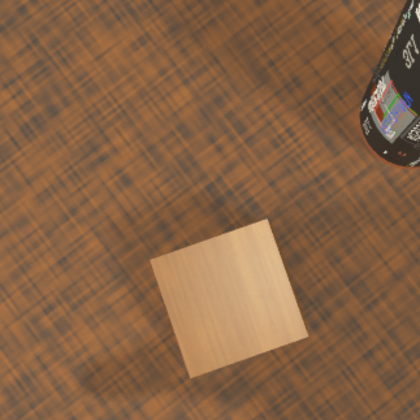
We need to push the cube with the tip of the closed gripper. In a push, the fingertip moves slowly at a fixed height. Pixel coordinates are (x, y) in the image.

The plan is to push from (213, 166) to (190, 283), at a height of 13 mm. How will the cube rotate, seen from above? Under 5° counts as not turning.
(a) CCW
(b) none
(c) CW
a
